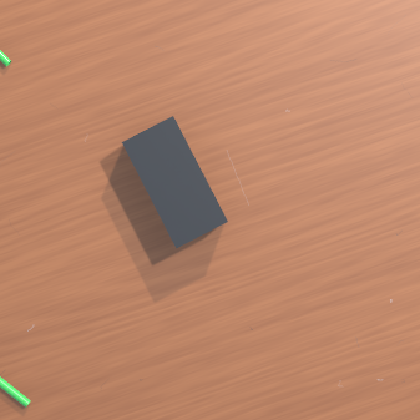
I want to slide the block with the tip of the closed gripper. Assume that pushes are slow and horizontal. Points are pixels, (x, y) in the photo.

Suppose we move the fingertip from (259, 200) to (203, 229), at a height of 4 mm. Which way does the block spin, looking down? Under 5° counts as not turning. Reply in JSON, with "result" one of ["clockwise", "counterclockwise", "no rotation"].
{"result": "clockwise"}
